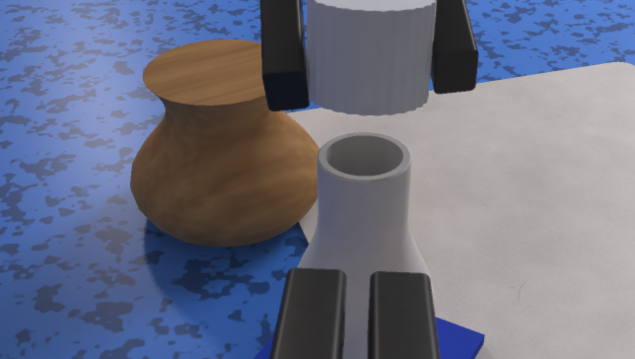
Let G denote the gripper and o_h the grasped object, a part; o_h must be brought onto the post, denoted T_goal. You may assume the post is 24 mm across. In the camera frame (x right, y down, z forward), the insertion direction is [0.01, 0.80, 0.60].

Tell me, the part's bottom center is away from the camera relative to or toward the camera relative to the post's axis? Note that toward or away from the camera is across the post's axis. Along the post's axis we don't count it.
toward
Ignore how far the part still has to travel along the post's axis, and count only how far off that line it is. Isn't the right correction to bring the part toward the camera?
No
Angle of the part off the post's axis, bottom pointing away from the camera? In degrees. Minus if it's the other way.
-9
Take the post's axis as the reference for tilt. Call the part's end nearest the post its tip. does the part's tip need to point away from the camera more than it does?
yes
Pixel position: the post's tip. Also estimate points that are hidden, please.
(364, 155)
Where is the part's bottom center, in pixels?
(366, 94)
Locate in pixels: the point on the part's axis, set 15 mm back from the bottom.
(370, 30)
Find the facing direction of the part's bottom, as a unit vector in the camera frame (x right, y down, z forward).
[-0.02, 0.88, 0.48]
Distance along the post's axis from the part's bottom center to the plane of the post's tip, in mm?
19 mm
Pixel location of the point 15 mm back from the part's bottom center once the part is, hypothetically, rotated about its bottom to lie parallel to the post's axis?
(368, 34)
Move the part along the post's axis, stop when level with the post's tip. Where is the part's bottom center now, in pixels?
(365, 163)
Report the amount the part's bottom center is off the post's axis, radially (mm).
4
